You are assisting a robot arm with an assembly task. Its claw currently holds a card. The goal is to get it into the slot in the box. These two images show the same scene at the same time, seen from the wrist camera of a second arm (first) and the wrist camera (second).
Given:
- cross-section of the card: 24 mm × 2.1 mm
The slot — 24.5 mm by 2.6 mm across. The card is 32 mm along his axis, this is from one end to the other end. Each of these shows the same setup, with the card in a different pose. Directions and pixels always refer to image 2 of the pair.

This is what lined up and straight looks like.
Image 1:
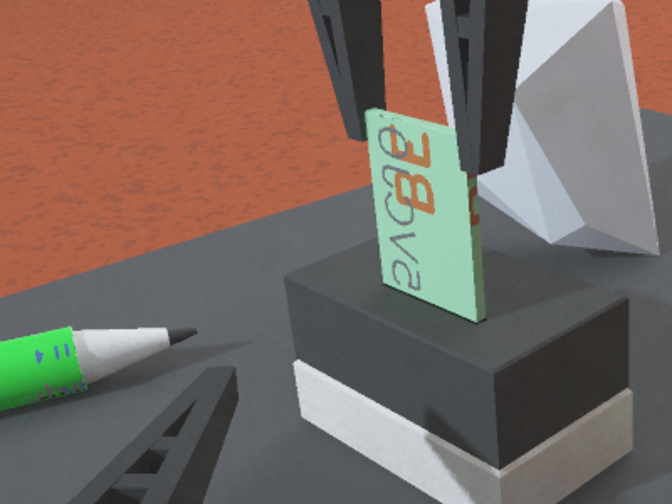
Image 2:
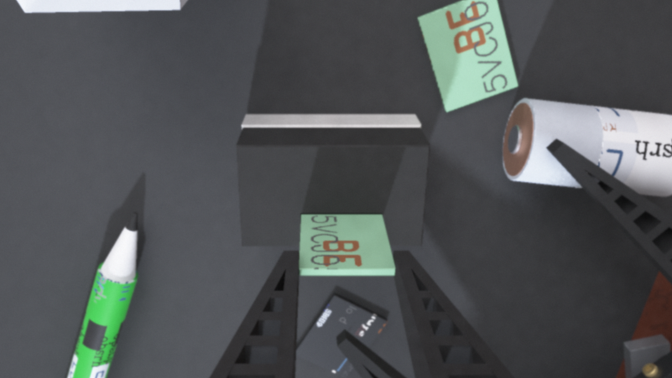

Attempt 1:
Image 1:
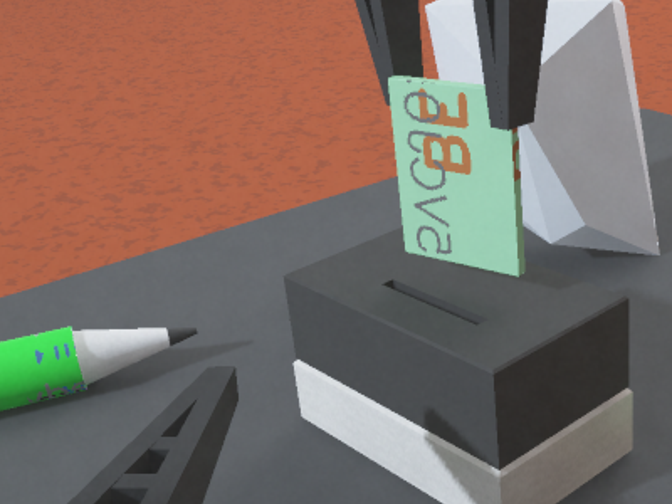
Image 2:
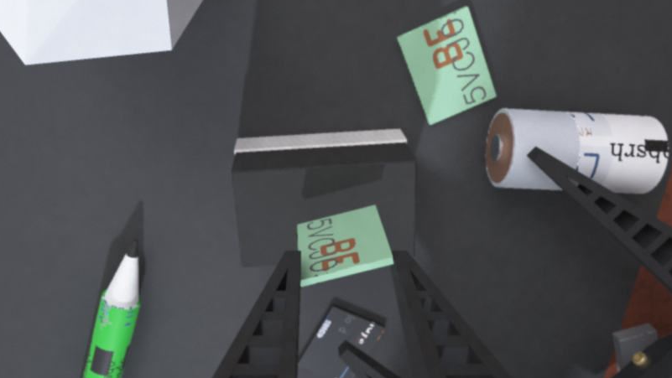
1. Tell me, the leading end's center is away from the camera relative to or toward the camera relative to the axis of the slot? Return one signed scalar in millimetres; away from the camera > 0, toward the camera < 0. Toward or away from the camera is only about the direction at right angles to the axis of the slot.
-8
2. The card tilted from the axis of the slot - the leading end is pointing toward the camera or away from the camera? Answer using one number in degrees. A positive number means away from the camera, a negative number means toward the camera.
0
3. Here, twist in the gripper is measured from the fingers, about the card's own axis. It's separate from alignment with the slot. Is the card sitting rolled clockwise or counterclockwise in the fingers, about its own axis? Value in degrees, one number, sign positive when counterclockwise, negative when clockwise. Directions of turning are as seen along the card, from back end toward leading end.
15
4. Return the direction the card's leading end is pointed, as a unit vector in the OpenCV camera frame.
[-0.04, -0.40, 0.92]

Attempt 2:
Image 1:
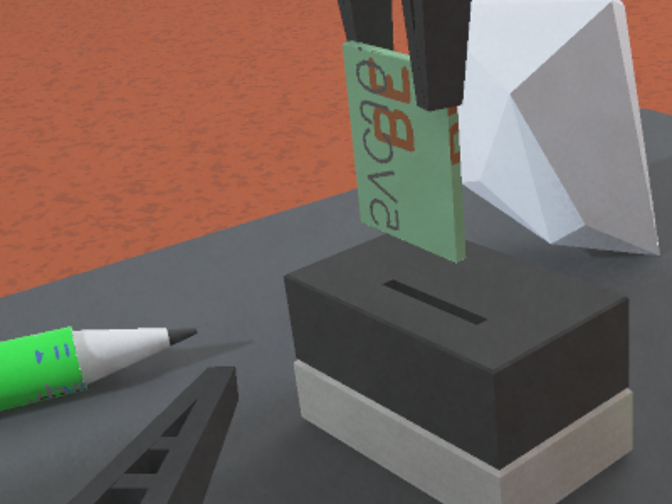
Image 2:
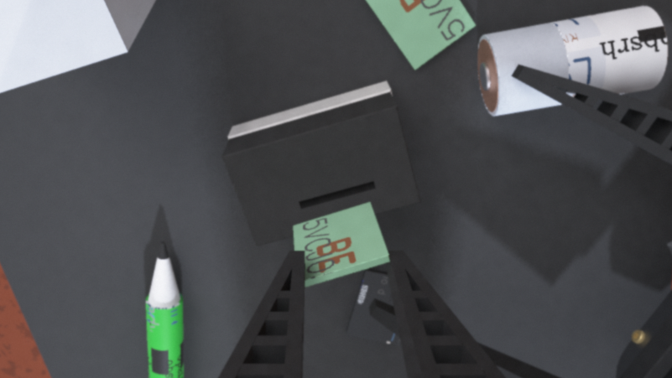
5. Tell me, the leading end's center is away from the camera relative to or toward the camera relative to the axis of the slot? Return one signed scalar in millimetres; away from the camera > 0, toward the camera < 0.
2
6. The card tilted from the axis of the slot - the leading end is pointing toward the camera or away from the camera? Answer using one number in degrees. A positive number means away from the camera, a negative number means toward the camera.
-1
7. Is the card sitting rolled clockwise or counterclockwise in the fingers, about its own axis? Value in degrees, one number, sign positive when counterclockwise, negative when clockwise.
18
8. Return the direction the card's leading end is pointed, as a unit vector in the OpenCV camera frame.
[-0.06, -0.41, 0.91]

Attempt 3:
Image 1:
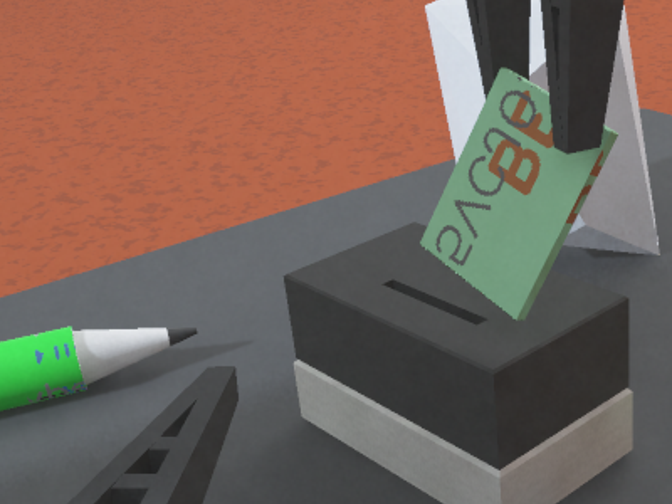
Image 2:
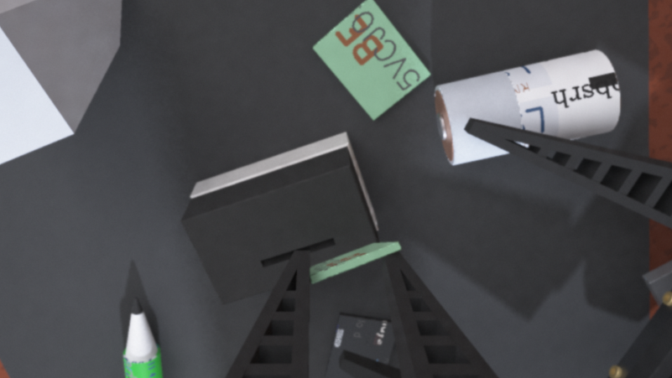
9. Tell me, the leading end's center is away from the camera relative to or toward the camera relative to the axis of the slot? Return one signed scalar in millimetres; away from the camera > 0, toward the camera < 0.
-2
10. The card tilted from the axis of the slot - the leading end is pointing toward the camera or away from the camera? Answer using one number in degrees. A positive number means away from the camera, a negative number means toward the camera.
28
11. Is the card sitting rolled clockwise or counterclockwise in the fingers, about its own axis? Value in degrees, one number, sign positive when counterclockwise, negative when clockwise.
20
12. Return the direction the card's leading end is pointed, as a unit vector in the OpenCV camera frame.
[-0.10, 0.09, 0.99]

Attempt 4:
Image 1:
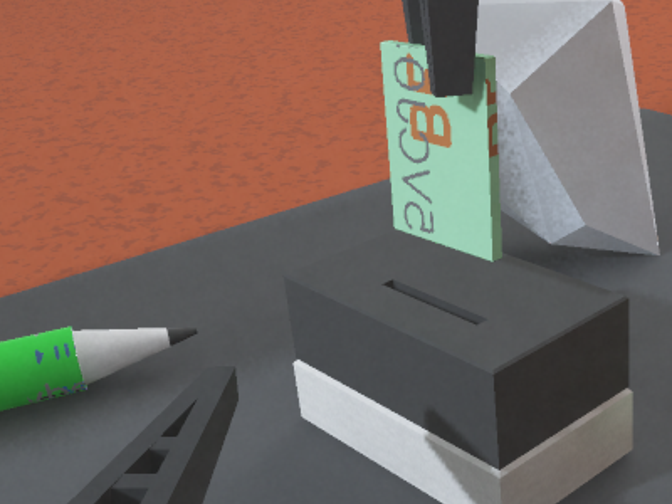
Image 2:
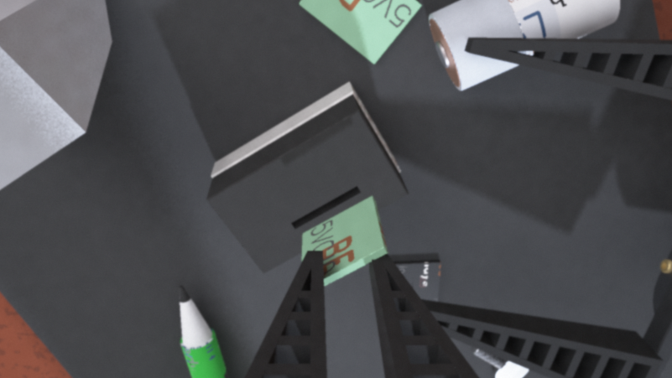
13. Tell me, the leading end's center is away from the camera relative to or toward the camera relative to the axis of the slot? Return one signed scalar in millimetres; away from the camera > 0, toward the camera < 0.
-2
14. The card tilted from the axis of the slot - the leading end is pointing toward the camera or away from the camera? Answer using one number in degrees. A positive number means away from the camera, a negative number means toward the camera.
2
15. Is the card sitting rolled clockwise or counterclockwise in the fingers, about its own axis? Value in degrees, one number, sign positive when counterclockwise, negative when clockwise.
31
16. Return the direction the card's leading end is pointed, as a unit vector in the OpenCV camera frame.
[0.00, -0.40, 0.92]
